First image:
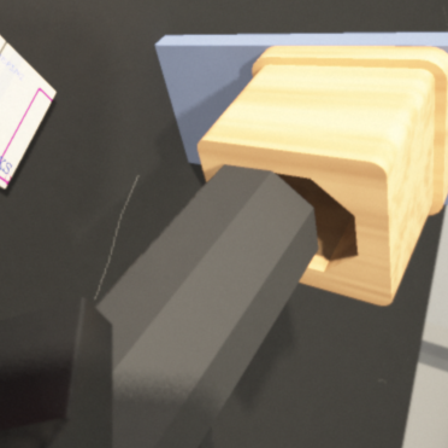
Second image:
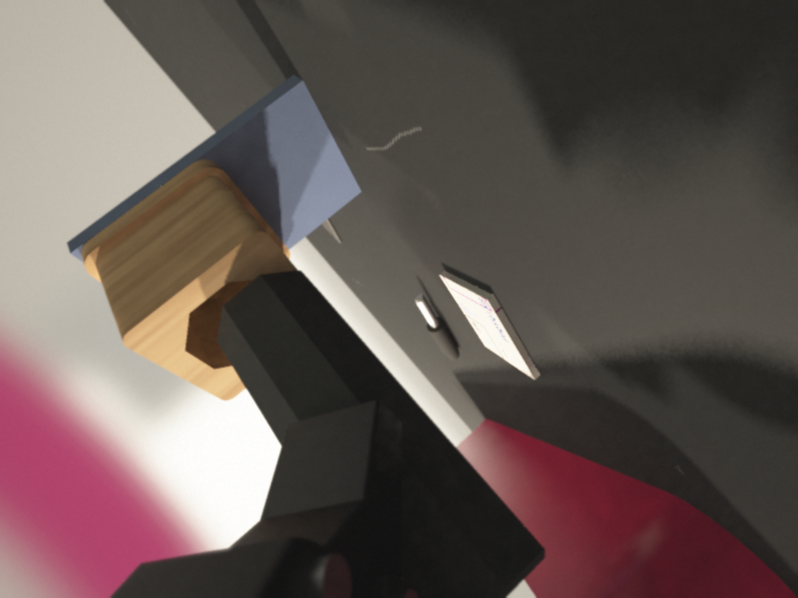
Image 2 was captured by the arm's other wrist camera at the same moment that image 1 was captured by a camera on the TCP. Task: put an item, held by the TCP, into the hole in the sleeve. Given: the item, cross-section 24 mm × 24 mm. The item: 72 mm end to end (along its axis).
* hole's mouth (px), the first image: x=291, y=222
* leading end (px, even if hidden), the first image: x=258, y=214
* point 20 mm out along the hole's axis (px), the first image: x=246, y=297
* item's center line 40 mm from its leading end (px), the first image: x=146, y=363
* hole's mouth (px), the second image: x=243, y=325
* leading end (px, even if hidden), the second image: x=269, y=312
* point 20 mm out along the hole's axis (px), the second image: x=280, y=383
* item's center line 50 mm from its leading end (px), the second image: x=399, y=488
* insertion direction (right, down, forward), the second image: [-0.58, -0.56, 0.59]
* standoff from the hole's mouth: 1 mm
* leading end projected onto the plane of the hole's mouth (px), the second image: x=267, y=310
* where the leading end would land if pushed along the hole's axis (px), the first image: x=260, y=211

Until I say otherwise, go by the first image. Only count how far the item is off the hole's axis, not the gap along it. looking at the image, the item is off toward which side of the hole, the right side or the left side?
the left side

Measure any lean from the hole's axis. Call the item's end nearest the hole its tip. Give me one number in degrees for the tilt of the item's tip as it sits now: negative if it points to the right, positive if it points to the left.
-2.2°

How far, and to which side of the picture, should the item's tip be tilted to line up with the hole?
2.2° to the left

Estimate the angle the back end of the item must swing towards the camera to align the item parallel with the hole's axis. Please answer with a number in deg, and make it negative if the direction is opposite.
-4.0

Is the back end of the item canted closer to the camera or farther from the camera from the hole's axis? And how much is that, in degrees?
closer, 4.0 deg

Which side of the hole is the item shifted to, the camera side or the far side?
The far side, 2 mm.

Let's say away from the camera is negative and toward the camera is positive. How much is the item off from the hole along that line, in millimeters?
-2 mm
